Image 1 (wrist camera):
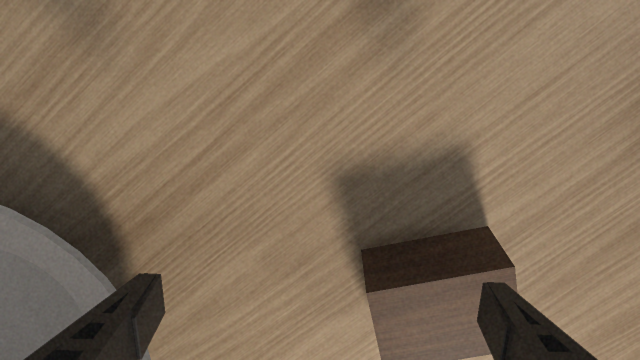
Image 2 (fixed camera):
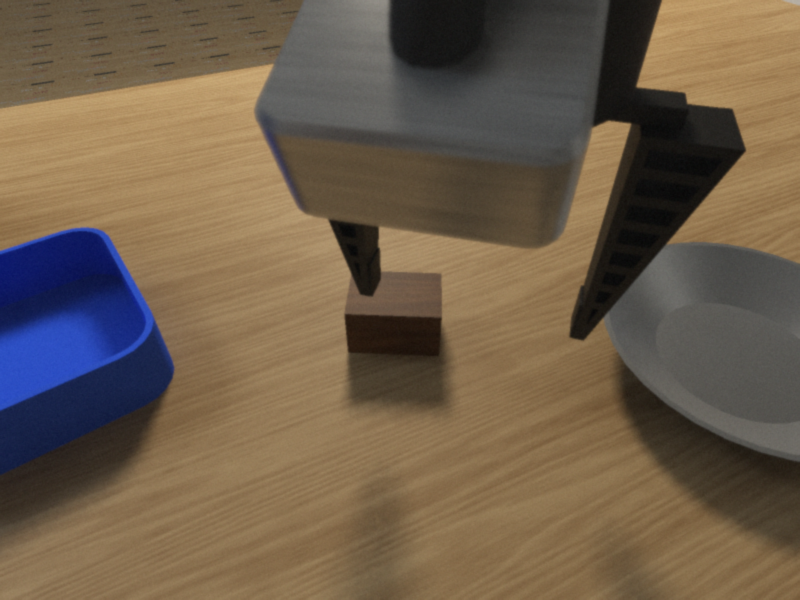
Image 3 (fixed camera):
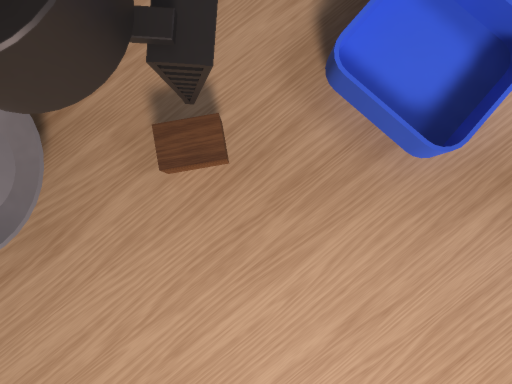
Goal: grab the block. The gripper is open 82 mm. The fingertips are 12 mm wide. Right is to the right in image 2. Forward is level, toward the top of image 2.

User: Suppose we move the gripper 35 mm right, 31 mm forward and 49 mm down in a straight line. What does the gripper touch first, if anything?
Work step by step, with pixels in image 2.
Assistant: Path of the gripper's tip: [469, 307] to [524, 332]
Height above the table: 53 mm to 4 mm
After 35 mm, a finger hits the block at [419, 296].
Answer: The block
